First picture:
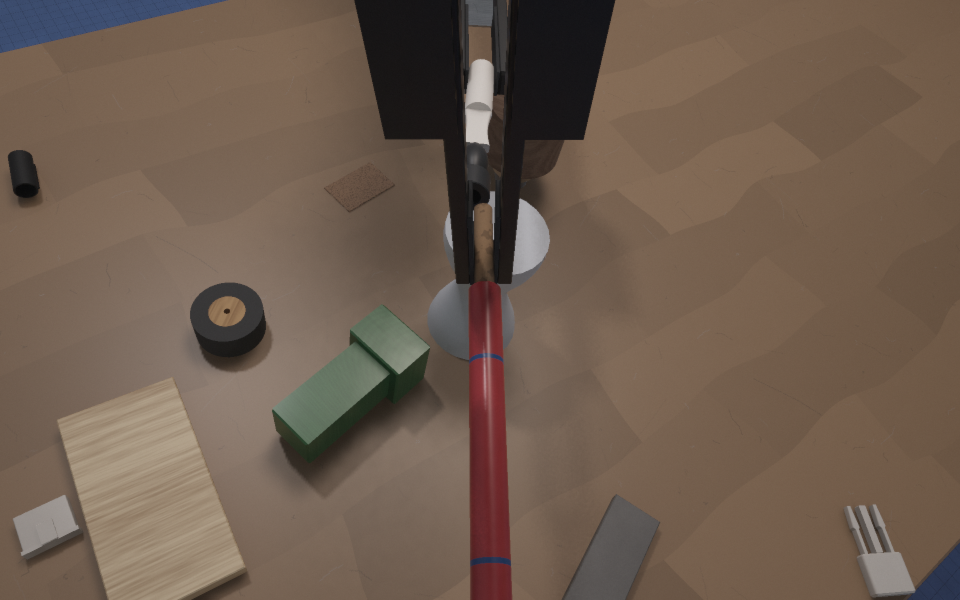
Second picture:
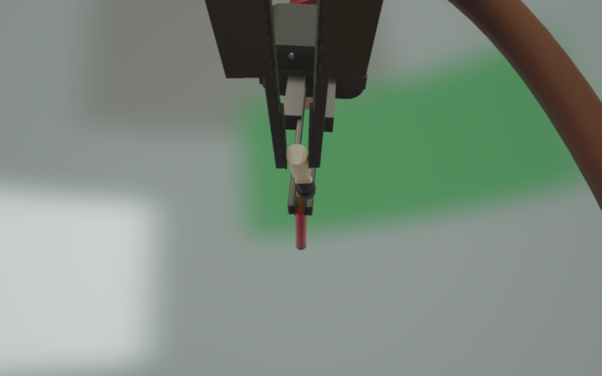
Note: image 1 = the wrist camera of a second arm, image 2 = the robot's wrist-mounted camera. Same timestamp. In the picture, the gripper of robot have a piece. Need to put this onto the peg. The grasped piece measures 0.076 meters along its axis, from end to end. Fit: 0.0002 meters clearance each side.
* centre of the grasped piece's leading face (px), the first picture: (471, 196)
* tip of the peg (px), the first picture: (483, 209)
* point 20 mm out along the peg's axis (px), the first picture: (482, 162)
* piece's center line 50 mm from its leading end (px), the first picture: (478, 108)
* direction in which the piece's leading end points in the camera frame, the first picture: [-0.05, 0.74, -0.67]
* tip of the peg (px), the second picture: (300, 193)
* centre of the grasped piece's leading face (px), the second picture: (306, 190)
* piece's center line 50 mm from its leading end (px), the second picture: (300, 169)
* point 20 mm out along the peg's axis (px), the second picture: (300, 181)
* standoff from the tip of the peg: 4.9 mm
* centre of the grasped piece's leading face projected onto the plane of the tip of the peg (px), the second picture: (306, 193)
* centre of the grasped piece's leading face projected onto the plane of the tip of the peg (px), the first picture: (471, 208)
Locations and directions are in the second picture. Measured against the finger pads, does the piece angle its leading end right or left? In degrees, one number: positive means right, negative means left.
+4
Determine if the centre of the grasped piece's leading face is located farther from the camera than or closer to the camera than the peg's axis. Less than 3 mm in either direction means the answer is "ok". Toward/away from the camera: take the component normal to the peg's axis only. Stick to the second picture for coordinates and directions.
ok
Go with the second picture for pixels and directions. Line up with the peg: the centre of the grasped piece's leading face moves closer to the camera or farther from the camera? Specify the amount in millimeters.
closer, 0.1 mm
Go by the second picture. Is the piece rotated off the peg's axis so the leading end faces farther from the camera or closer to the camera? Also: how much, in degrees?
farther, 9°
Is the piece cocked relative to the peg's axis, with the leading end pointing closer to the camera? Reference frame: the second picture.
no
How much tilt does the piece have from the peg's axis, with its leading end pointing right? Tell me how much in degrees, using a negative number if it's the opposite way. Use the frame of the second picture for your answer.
+4
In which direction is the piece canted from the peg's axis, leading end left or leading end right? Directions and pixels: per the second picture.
right
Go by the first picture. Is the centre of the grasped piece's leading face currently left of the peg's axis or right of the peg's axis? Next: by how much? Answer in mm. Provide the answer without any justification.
left, 3.7 mm
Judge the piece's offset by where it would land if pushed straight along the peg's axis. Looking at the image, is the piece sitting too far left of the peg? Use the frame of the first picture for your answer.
Yes
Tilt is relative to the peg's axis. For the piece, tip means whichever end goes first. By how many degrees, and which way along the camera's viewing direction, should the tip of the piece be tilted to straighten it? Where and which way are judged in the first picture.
9° away from the camera
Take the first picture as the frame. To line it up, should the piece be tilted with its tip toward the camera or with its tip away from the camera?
Tilt it 9° with its tip away from the camera.
